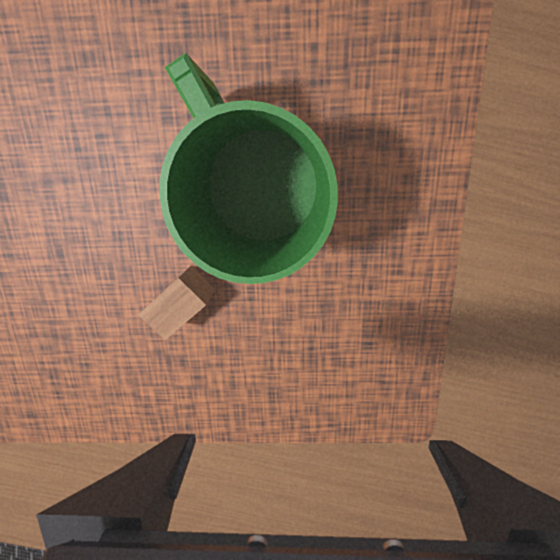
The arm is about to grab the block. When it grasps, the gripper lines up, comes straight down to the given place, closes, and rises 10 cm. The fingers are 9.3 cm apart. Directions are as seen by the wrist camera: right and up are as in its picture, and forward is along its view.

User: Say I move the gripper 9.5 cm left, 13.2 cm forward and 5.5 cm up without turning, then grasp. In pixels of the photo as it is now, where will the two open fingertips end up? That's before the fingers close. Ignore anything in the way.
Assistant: [115, 290] and [234, 292]

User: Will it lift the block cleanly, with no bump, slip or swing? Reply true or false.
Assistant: true
